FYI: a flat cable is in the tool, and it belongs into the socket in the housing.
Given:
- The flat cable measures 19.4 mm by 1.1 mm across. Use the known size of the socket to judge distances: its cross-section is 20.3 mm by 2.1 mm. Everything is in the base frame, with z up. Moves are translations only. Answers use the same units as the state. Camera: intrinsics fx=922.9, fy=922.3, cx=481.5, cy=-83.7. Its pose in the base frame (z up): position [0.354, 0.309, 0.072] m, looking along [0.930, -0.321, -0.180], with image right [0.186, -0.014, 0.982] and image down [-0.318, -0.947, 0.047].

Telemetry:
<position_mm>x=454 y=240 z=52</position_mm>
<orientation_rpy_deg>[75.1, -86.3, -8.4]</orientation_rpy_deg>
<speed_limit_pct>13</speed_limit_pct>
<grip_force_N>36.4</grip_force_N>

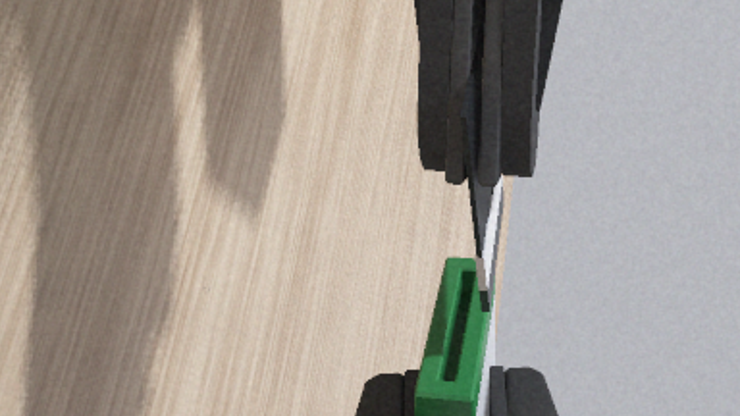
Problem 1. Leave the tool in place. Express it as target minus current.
x=0 y=0 z=0
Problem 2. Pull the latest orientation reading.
[75.1, -86.3, -8.4]
